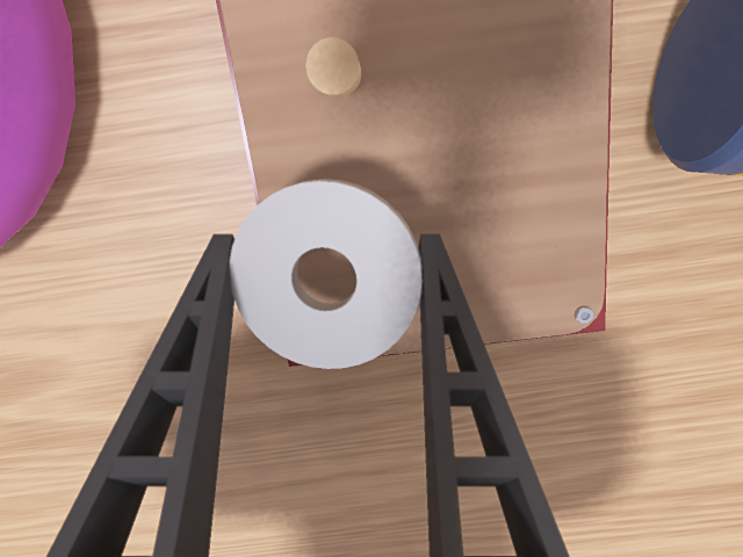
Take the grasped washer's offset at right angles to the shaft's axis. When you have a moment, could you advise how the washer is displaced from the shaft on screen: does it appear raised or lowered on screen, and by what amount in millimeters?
Lowered, 37.6 mm

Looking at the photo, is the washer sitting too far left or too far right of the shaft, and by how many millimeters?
Too far left, 1.5 mm

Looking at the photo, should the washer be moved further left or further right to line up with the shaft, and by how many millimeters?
Further right, 1.5 mm

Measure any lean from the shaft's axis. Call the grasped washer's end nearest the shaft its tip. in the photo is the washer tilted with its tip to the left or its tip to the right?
right

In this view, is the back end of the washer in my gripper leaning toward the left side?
Yes
